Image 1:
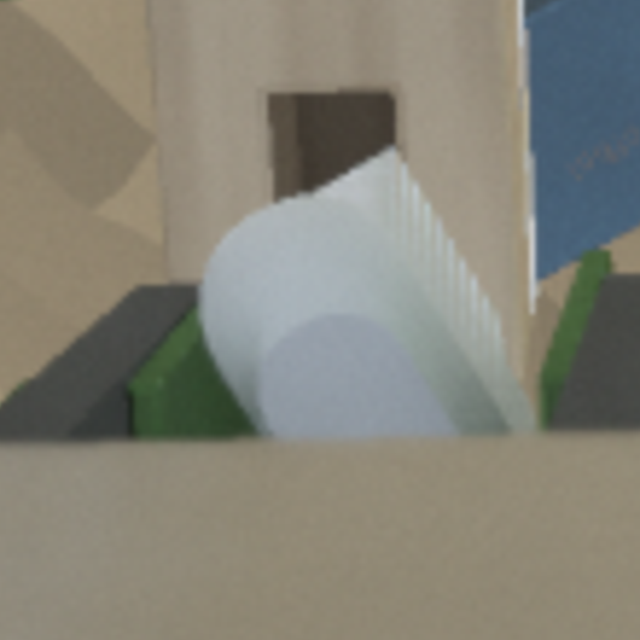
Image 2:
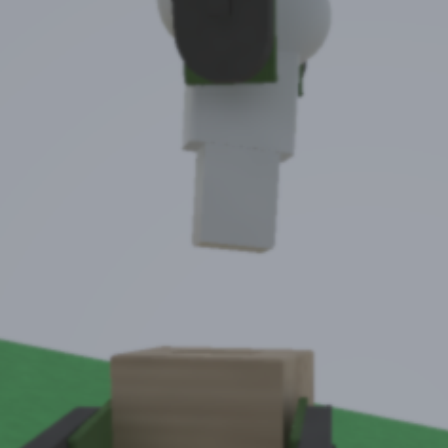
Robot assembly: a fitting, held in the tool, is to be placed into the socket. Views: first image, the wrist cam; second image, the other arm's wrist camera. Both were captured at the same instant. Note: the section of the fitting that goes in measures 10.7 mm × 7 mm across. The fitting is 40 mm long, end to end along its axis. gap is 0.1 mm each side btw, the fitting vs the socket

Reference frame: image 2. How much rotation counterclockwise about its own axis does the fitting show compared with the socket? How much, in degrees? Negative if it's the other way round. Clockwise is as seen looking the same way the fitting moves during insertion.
28

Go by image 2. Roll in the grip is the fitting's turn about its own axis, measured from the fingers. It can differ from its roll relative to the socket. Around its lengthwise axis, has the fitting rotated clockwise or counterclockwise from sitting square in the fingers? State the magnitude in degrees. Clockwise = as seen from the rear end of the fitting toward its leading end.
28° counterclockwise

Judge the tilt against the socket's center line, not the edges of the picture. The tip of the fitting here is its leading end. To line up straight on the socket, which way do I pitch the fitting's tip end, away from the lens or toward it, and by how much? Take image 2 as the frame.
Away from the lens, 5°

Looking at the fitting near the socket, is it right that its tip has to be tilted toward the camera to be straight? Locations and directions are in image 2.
No

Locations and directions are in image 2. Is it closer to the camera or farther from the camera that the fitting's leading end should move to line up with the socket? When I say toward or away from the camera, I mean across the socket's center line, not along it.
Closer

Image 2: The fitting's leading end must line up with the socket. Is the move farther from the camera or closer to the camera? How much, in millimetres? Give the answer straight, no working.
3.7 mm closer

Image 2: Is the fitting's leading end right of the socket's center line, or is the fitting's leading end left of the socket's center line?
Right

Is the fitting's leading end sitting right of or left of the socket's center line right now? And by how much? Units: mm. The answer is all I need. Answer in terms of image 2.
2.3 mm right
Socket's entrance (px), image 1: (335, 187)
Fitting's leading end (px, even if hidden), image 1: (388, 261)
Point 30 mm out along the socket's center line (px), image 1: (274, 310)
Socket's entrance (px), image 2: (217, 351)
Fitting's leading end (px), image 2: (232, 247)
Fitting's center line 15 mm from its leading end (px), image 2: (238, 142)
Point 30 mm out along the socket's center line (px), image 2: (215, 135)
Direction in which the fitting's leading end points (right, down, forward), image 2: [-0.06, 1.00, 0.07]
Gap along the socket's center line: 14.8 mm
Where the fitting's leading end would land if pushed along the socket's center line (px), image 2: (233, 350)
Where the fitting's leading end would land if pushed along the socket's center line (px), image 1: (409, 204)

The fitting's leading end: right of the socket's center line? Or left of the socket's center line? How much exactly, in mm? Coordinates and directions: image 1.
4.3 mm right
